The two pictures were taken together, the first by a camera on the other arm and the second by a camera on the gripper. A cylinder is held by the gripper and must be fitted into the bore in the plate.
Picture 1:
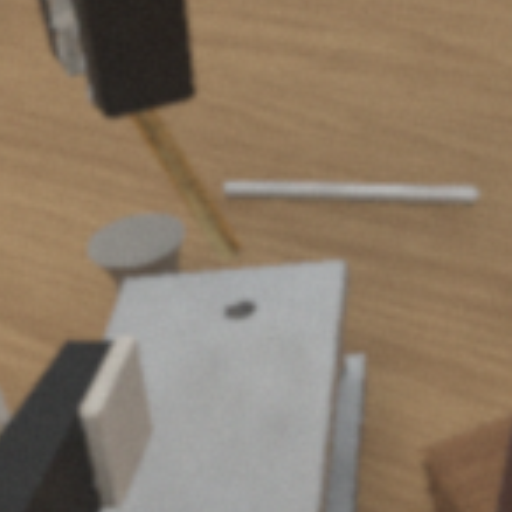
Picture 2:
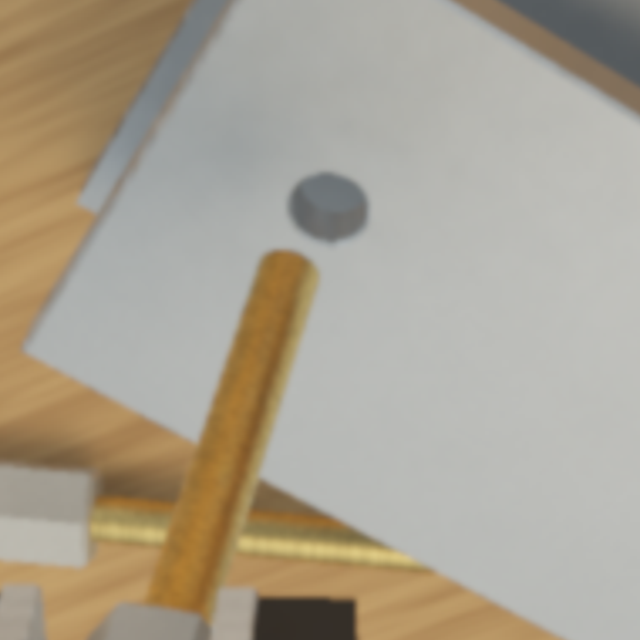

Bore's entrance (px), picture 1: [240, 309]
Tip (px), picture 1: [232, 254]
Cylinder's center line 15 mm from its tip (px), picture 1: [192, 190]
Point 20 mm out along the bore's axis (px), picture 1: [217, 220]
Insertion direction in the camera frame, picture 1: [0.08, 0.79, 0.61]
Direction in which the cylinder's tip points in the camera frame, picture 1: [0.36, 0.72, 0.60]
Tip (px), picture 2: [291, 264]
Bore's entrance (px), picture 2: [328, 209]
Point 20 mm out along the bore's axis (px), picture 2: [298, 352]
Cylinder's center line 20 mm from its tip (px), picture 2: [223, 474]
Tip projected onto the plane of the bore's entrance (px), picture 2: [308, 189]
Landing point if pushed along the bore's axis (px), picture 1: [245, 302]
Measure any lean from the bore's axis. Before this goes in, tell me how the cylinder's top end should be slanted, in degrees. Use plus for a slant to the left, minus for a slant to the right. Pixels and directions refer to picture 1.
-16°
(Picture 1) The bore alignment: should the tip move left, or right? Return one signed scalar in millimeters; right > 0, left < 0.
-1.2
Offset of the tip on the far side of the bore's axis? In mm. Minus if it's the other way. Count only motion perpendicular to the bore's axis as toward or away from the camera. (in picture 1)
1.9
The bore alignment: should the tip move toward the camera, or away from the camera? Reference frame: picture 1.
Toward
